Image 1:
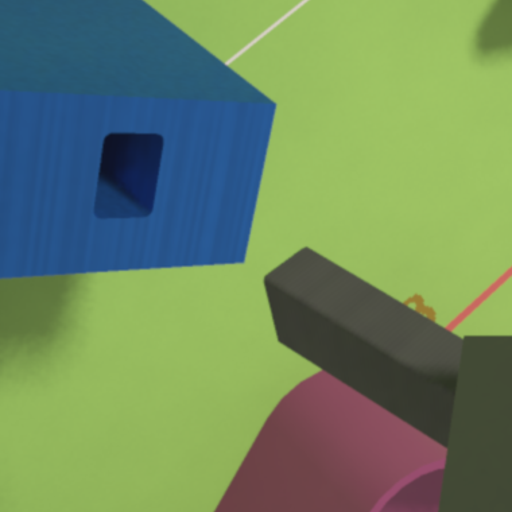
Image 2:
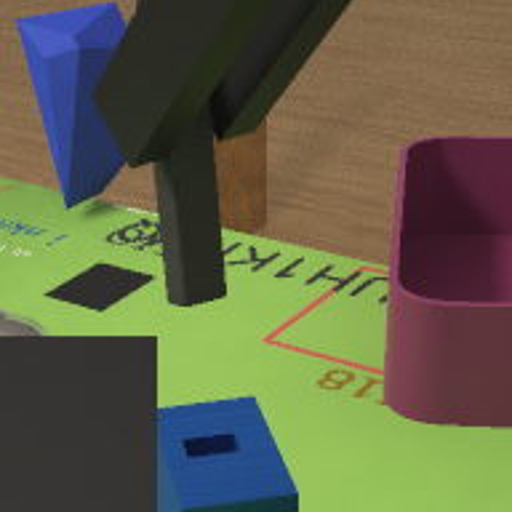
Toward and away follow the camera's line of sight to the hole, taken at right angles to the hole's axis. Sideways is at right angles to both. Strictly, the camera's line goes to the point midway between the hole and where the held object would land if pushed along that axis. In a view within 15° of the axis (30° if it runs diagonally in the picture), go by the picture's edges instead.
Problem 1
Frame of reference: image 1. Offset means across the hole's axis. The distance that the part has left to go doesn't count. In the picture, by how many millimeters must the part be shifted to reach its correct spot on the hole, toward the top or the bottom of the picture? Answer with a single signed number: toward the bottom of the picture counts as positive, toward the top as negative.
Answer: +3.1 mm
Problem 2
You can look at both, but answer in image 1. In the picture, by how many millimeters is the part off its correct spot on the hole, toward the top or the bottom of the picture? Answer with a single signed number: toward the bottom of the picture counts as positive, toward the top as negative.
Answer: -3.1 mm
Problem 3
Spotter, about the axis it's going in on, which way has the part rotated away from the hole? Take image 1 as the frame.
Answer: Counterclockwise
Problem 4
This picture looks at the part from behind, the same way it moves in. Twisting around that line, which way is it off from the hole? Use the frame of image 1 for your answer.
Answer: Counterclockwise.
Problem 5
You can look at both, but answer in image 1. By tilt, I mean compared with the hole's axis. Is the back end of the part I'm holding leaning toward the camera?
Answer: No.
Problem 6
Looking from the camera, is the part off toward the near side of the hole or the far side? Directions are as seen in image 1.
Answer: Far side
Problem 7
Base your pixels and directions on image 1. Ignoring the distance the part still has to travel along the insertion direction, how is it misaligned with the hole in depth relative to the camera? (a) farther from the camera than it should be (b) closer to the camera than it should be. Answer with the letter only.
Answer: a
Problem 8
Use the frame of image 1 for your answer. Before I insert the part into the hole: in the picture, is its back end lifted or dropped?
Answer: Lifted
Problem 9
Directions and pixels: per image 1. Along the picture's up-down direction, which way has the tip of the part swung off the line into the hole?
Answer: Downward
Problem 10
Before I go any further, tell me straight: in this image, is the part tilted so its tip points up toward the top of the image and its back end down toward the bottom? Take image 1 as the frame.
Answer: No
